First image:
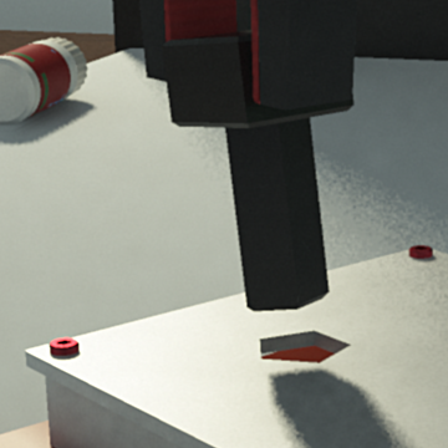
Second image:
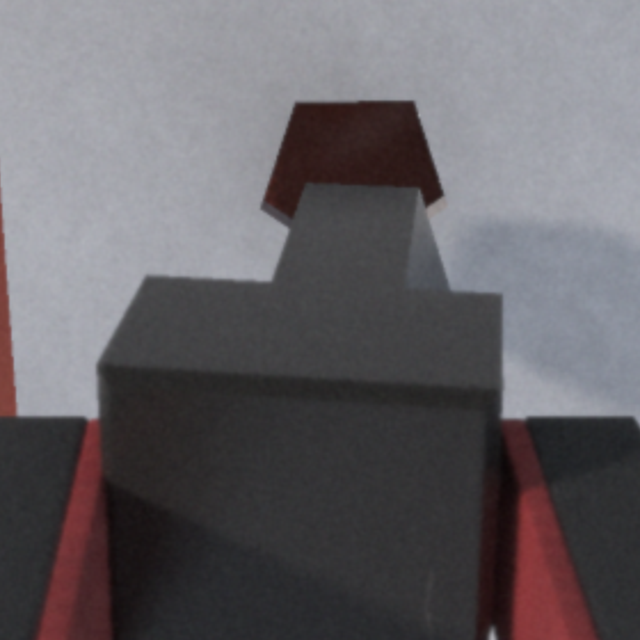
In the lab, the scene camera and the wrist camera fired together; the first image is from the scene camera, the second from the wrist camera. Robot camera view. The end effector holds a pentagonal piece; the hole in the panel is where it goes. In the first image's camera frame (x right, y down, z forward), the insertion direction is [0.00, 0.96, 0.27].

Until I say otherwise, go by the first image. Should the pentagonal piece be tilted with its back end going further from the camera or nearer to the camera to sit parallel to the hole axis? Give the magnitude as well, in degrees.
6° nearer
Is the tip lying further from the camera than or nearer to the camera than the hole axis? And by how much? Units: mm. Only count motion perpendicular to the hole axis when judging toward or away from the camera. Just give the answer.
2.6 mm nearer
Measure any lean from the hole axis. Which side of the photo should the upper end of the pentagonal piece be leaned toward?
The right.
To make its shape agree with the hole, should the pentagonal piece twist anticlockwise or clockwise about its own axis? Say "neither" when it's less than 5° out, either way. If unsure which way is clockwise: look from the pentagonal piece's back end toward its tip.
neither
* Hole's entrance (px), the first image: [301, 346]
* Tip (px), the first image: [284, 303]
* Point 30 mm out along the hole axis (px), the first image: [297, 200]
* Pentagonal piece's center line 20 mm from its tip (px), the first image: [272, 202]
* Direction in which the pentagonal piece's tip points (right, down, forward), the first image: [0.10, 0.98, 0.17]
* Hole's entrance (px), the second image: [354, 178]
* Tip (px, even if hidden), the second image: [362, 252]
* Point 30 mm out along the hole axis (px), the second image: [373, 297]
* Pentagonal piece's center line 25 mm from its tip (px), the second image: [336, 368]
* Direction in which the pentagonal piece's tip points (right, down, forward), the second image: [0.16, -0.33, 0.93]
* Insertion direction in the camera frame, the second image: [0.02, -0.33, 0.95]
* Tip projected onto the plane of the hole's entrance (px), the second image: [356, 216]
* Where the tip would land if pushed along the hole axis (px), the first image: [285, 352]
